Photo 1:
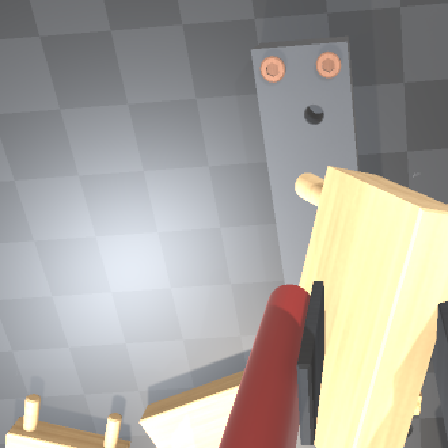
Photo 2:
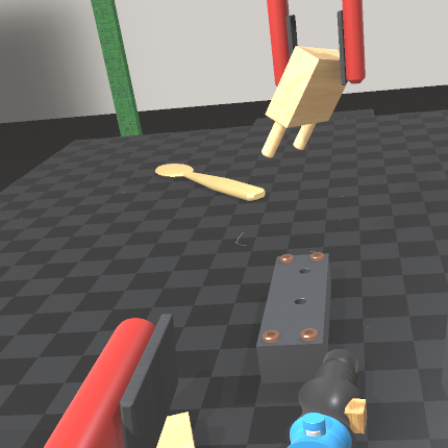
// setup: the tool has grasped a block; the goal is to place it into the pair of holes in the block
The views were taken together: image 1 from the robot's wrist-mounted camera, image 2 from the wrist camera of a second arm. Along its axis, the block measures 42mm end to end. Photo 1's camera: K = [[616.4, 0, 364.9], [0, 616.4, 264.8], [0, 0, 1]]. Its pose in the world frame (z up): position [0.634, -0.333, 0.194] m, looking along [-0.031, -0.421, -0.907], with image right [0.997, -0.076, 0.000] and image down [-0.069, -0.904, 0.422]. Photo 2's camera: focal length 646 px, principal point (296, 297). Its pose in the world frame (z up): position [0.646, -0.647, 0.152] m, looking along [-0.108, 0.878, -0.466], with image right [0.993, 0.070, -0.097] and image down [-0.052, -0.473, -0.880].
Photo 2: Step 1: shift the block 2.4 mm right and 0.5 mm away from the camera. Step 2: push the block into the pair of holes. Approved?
Not yet. Tilt the block's back end 31 deg left and 5 deg away from the camera, pivoting on its leading end. Turn it 22 deg counterclockwise, as seen from its back end. Then make that move, and push it straight in.
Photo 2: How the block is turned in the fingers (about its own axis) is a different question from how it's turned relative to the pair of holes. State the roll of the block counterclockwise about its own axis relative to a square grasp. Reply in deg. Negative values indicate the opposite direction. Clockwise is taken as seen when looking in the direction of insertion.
-17
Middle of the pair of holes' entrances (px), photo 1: (319, 167)
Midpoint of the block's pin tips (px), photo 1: (288, 258)
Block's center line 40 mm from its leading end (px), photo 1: (398, 345)
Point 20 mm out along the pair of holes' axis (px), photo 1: (314, 188)
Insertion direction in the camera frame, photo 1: [0.00, -0.42, 0.91]
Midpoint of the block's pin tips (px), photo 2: (283, 151)
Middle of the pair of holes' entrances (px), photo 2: (302, 285)
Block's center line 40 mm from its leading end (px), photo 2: (326, 60)
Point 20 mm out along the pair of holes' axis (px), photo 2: (298, 245)
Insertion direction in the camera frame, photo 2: [0.10, 0.88, 0.47]
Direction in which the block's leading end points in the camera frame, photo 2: [-0.43, 0.77, 0.47]
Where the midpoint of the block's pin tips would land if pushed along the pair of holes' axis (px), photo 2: (297, 286)
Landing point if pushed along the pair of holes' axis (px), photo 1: (312, 170)
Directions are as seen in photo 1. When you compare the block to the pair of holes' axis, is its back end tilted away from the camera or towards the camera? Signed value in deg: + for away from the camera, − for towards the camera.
-11
